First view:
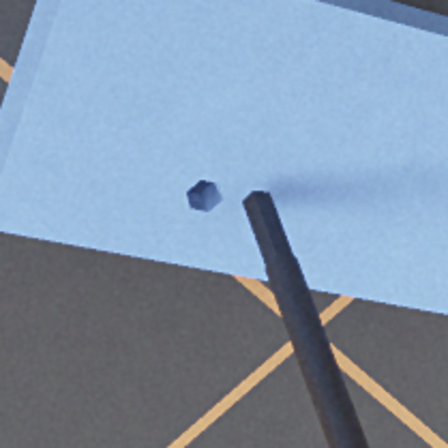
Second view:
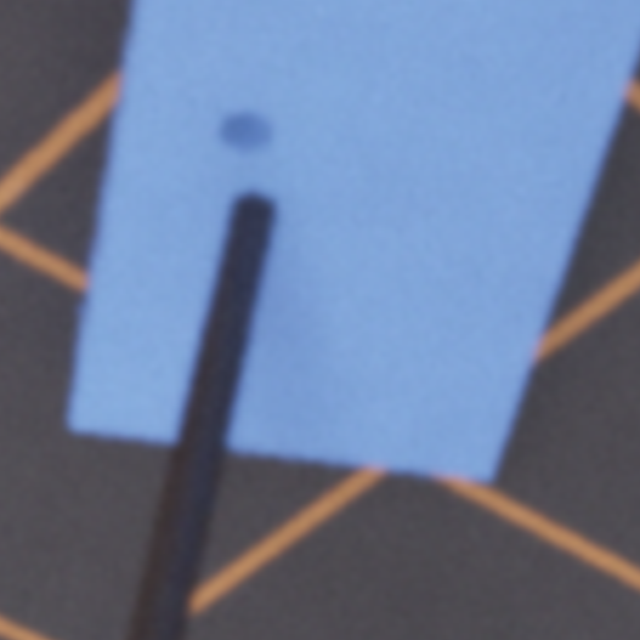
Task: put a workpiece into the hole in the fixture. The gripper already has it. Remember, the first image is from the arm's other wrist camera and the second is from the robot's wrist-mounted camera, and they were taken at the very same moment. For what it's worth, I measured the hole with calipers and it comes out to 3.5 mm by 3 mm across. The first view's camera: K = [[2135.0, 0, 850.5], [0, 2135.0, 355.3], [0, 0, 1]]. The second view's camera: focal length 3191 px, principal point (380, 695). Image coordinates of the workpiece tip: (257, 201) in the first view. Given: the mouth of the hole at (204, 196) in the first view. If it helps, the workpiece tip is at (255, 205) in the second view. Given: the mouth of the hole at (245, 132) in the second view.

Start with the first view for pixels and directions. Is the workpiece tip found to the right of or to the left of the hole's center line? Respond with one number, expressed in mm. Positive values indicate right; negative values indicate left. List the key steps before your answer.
Leading end at (257, 201), hole at (204, 196)
Gap along the axis ≈ 1.7 mm
Pushed straight in, it lands at (253, 193)
Its miss has a component of 43.5 px right
Scale that way ≈ 11.18 px/mm
Offset = 43.5 / 11.18 = 3.9 mm
So: 3.9
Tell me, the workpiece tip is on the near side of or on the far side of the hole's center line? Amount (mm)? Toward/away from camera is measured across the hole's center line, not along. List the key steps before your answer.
The first view: leading end at (257, 201), hole at (204, 196)
The second view: leading end at (255, 205), hole at (245, 132)
Let g be the gap along the axis, d the offset away from the first view's camera, and s the offset to the right in the first view
s ≈ 3.9 mm
In the first view it looks 2.5 mm out along the axis: 0.51 g + 0.86 d - 0.02 s = 2.5
In the second view it looks 0.8 mm across the axis (right is positive): -0.79 d + 0.61 s = 0.8
Solving: g = 1.7 mm, d = 2.0 mm
So: far side, 2.0 mm
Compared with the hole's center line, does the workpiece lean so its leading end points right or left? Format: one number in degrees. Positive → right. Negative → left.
6
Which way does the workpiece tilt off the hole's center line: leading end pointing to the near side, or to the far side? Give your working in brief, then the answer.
If it were straight, the workpiece would be seen about 32° from end-on
It's seen about 37° from end-on
Its rear end leans 37 - 32 = 5° to the far side, so its leading end points to the near side
So: near side
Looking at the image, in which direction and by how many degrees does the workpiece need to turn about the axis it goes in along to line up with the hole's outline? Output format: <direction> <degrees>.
clockwise 10
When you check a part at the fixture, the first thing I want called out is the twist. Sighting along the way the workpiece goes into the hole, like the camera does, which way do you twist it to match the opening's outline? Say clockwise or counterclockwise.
clockwise
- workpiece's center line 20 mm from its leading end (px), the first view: (307, 336)
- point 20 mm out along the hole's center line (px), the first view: (263, 305)
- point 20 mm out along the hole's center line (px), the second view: (233, 398)
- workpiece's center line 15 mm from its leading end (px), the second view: (211, 395)
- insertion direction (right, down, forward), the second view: [0.01, -0.83, 0.56]
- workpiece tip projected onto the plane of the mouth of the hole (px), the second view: (256, 184)
